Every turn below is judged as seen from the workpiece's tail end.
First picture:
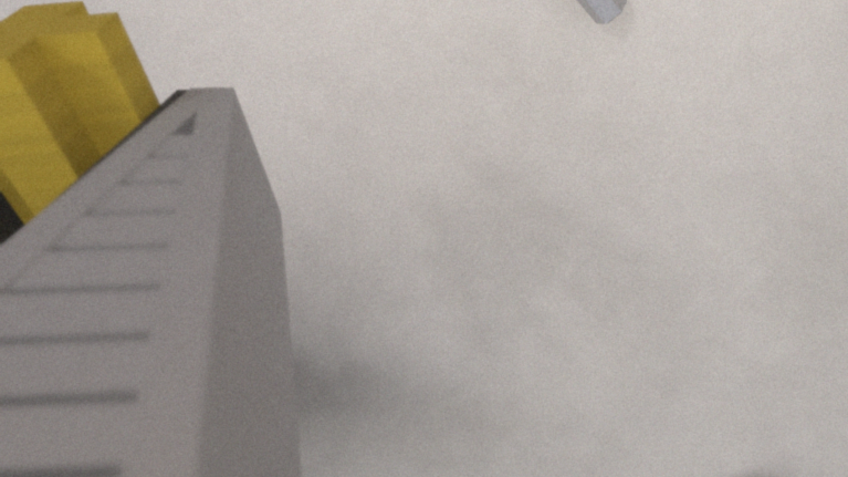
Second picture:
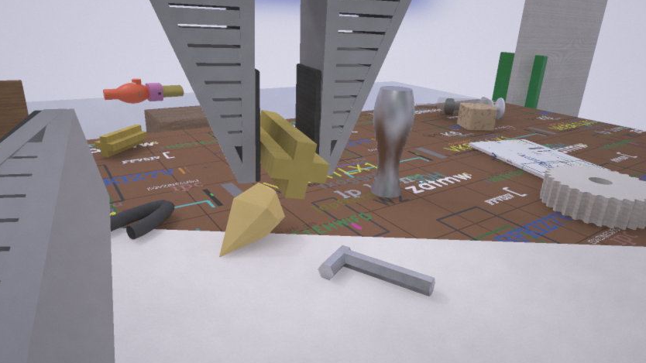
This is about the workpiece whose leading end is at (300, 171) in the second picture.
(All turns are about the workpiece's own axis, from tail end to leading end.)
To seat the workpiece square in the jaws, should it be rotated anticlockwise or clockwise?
clockwise
